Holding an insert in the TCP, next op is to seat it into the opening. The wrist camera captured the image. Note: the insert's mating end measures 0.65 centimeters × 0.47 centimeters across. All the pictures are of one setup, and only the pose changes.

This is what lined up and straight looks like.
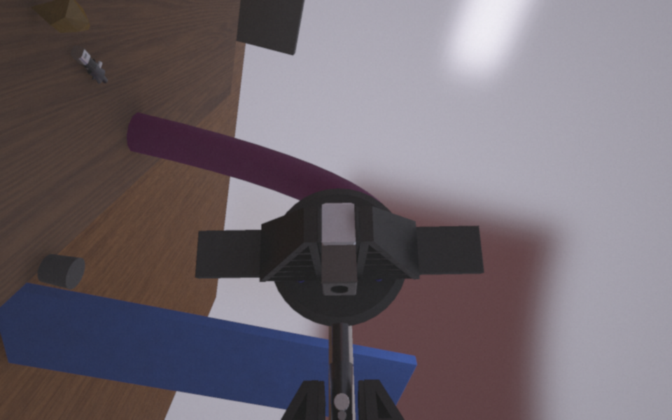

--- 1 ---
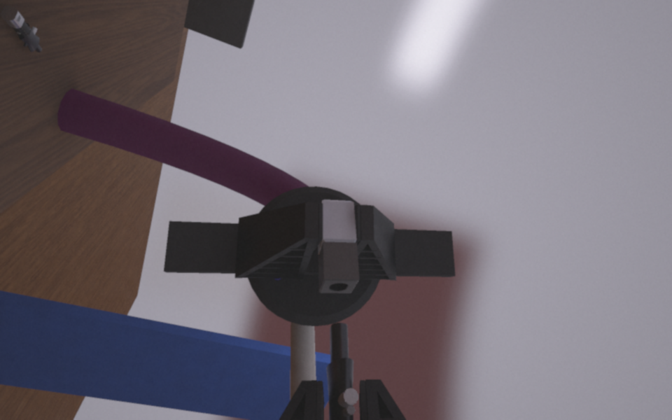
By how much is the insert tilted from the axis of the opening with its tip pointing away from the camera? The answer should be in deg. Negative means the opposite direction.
4
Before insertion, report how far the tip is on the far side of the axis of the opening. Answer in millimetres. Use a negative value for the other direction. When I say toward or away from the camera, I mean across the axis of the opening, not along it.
2.7
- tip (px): x=338, y=326
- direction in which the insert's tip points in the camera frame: [-0.02, -0.83, 0.55]

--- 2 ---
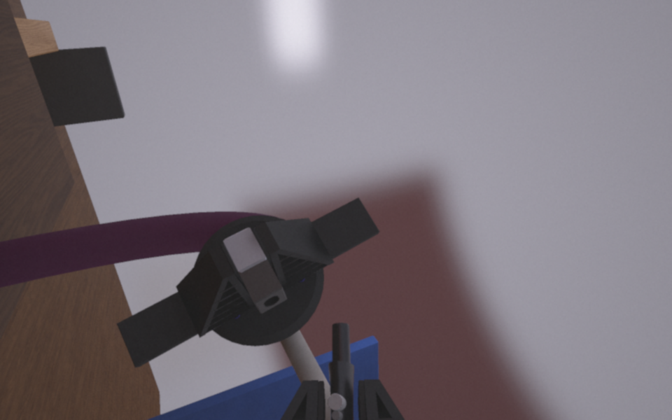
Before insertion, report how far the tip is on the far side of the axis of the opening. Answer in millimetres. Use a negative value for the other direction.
-14.0
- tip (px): x=340, y=325
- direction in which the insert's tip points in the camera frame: [-0.01, -0.87, 0.49]

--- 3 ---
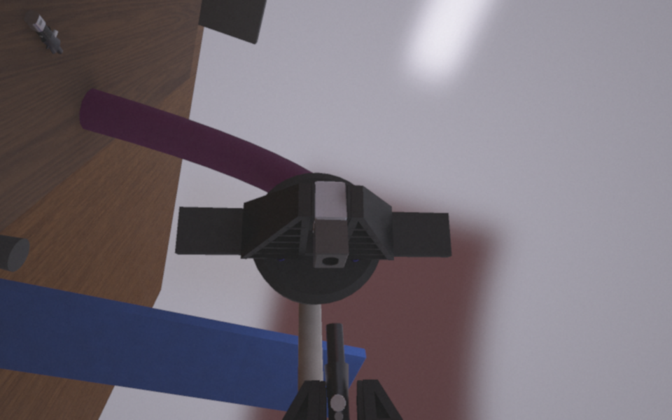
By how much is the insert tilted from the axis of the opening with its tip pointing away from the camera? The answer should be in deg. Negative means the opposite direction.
0
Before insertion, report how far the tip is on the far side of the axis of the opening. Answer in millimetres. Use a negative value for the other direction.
-3.6
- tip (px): x=334, y=325
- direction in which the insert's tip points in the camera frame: [-0.05, -0.88, 0.47]

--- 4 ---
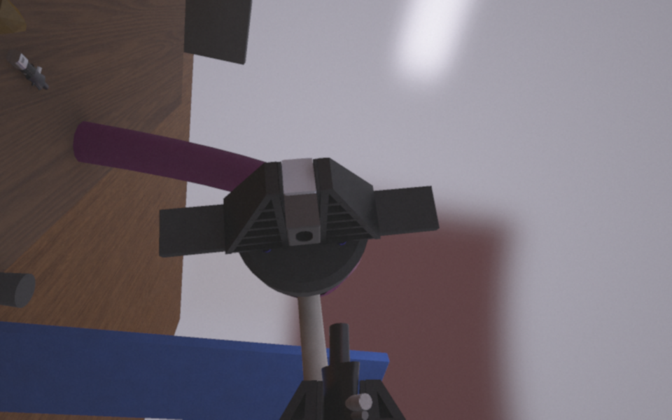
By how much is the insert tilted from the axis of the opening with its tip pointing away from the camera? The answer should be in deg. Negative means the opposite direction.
-1
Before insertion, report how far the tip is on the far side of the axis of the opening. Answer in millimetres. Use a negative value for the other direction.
3.2
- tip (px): x=338, y=325
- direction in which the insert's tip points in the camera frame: [-0.01, -0.87, 0.49]

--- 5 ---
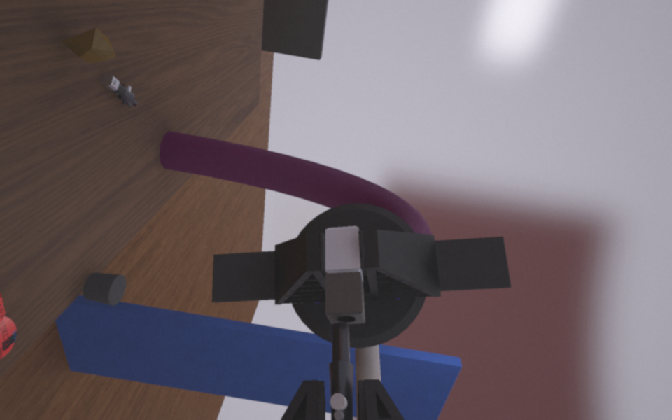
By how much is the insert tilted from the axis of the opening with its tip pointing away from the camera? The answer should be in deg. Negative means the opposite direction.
0
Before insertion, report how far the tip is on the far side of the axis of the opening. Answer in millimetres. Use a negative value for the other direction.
1.2
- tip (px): x=340, y=325
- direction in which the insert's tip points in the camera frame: [-0.01, -0.87, 0.49]
